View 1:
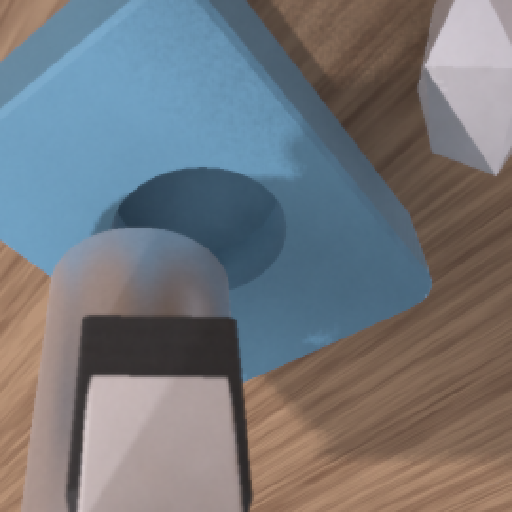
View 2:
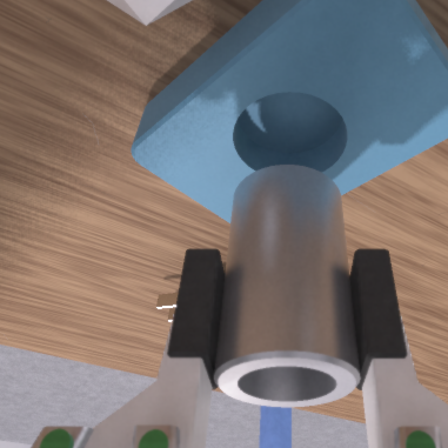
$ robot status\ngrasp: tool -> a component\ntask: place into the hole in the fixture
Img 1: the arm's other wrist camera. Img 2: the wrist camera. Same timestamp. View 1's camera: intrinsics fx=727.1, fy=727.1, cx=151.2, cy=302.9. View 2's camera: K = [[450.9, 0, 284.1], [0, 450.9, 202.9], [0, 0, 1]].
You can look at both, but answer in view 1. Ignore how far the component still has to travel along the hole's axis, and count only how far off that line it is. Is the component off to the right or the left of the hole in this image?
The left
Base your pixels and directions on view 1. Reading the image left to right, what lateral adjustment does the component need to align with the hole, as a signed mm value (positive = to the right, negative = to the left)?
+10 mm
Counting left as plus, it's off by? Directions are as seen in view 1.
10 mm
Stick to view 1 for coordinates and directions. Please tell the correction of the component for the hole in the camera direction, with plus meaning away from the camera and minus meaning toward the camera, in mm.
+1 mm
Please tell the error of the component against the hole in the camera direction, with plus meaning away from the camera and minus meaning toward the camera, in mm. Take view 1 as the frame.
-1 mm
